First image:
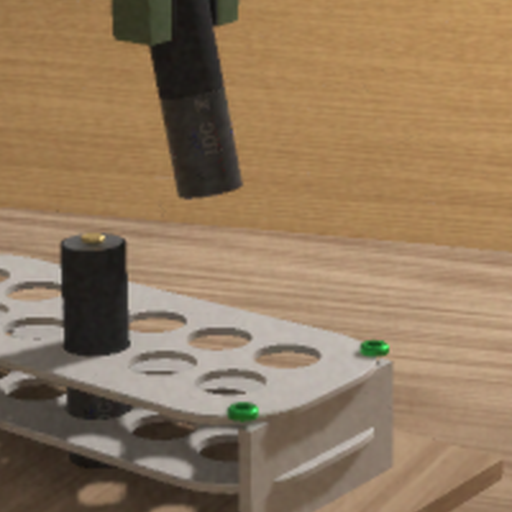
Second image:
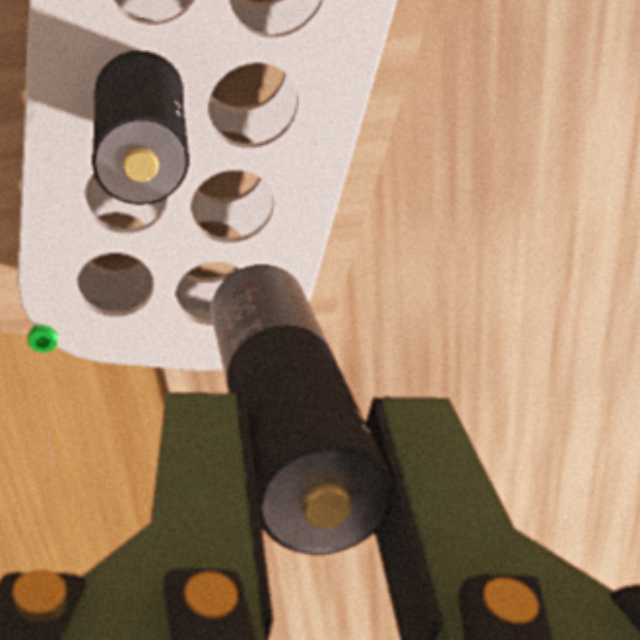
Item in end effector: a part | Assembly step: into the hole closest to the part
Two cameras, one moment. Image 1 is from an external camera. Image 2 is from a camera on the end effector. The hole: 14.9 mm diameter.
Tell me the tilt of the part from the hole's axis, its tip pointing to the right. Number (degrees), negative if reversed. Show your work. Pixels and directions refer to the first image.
Tip at (210, 192)
30 mm back along its center line: (184, 55)
If it were straight, that would be at (207, 55)
The difference has a component of 23.1 px to the left
At about 4.7 px/mm, that's 23.1 / 4.7 = 4.9 mm
Its rear end leans asin(4.9 / 30) = 9° that way, so its tip points to the right
Answer: 9
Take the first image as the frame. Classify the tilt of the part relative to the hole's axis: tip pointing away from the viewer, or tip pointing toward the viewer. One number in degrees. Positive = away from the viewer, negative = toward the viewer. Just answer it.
-8
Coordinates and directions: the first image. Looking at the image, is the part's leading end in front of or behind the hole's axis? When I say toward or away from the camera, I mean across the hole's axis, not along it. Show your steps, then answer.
The first image: tip at (210, 192), hole at (218, 338)
The second image: tip at (257, 307), hole at (231, 207)
Let g be the gap along the axis, d the offset away from the first image's camera, and s the offset to the right in the first image
s ≈ -1.1 mm
In the first image it looks 31.5 mm out along the axis: 0.94 g + 0.34 d = 31.5
In the second image it looks 1.3 mm across the axis (right is positive): 0.93 d + 0.36 s = 1.3
Solving: g = 32.9 mm, d = 1.8 mm
Answer: Behind
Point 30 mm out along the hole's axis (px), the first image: (216, 207)
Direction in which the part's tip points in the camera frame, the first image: [0.18, 0.97, 0.14]
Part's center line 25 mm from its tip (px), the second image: (285, 387)
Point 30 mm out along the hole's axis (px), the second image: (248, 306)
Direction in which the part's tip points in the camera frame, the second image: [-0.01, -0.48, 0.88]
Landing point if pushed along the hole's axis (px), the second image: (237, 198)
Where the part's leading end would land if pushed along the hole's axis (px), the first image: (213, 335)
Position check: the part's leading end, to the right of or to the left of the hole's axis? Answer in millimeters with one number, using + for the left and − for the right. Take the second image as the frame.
-1.3
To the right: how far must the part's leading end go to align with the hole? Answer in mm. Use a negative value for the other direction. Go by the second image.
-1.3
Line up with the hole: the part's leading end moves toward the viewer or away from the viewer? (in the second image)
Away
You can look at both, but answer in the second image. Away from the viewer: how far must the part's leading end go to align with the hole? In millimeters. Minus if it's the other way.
1.6
